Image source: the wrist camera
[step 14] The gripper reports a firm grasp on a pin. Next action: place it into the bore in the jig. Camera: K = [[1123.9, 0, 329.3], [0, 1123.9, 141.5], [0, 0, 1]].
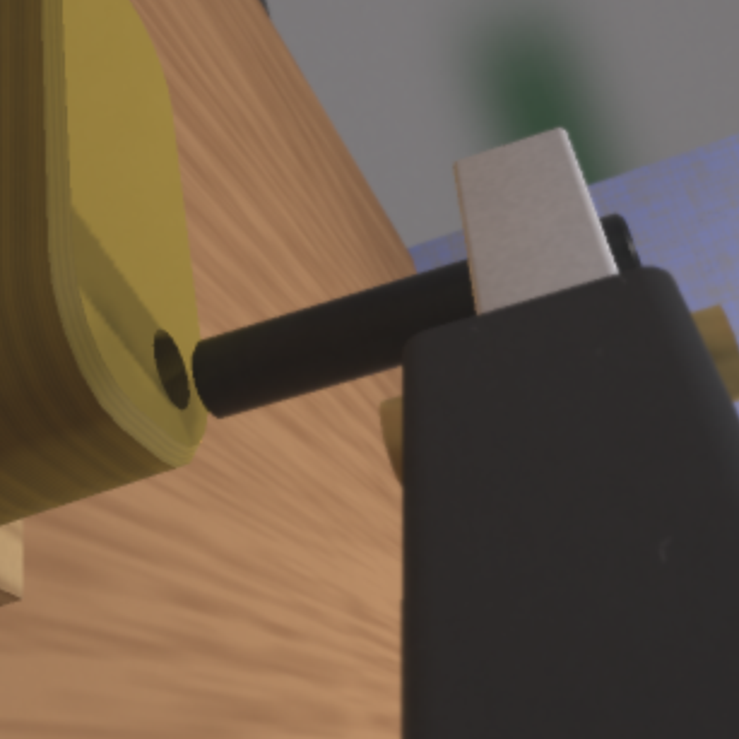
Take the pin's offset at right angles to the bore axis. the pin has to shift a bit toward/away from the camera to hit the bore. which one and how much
toward, 1.1 mm

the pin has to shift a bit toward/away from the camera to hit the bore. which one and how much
toward, 1.1 mm

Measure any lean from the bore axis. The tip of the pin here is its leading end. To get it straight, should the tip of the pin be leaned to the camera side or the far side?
Lean it 2.5° to the camera side.

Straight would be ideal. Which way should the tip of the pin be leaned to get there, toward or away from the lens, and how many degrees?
Toward the lens, 2.5°

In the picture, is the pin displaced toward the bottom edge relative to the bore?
Yes

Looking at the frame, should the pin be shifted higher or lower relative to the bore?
Higher

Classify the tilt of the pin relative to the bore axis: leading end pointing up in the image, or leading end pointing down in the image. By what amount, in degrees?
Up, 1.8 degrees

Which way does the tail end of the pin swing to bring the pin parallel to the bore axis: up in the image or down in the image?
Up

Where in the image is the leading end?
(206, 380)

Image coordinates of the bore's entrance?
(171, 369)

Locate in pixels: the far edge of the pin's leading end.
(217, 376)

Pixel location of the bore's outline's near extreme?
(158, 373)

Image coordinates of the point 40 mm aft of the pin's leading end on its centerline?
(623, 255)

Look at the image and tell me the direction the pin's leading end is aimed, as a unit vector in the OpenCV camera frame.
[-0.93, 0.31, 0.18]

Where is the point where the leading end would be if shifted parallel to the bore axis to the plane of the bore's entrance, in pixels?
(182, 388)

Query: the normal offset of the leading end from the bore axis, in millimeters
2.3 mm
